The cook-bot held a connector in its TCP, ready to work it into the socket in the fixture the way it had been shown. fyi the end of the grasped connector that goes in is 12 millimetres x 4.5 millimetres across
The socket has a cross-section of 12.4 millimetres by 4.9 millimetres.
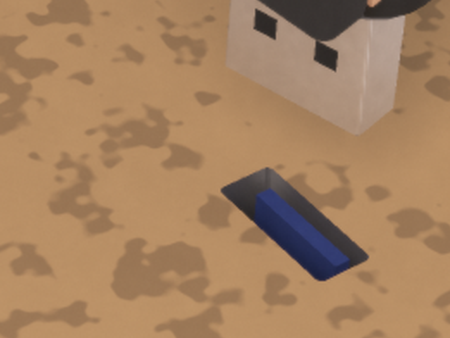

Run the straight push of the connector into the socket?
Not yet. Twist the connector 14.9 degrees clockwise, as seen from its upper end. Then slide it straight in.
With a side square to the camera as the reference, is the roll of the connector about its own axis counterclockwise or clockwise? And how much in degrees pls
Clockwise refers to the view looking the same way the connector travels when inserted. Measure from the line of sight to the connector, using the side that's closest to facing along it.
Clockwise, 33.1 degrees
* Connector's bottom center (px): [308, 88]
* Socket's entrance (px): [293, 223]
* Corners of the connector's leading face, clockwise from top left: [223, 67], [261, 38], [394, 108], [357, 139]
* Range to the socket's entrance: 21.6 cm
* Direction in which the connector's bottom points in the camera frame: [-0.03, 0.70, 0.72]
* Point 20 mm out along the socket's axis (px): [315, 10]
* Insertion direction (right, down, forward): [-0.03, 0.70, 0.72]
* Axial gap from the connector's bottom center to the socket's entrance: 0.013 m
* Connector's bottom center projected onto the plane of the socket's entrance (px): [294, 223]
